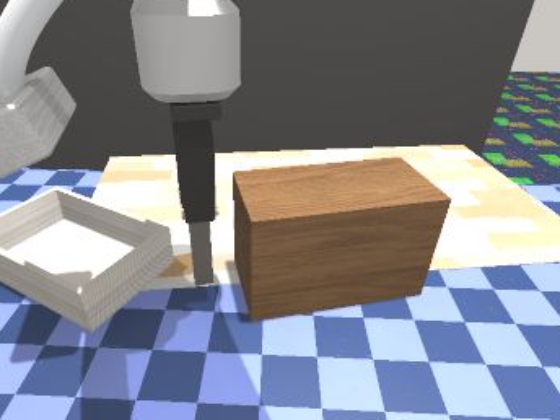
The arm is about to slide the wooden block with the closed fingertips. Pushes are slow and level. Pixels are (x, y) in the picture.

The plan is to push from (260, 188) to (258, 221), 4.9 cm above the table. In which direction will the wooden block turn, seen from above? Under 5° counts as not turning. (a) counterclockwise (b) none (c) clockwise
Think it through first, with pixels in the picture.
In the picture, it goes mostly down.
The center of mass is at (329, 235). Projected to the push's height, it's at (331, 219).
The push's line passes left of the center of mass.
Pushing down, left of the center of mass, turns it counterclockwise.
Answer: a
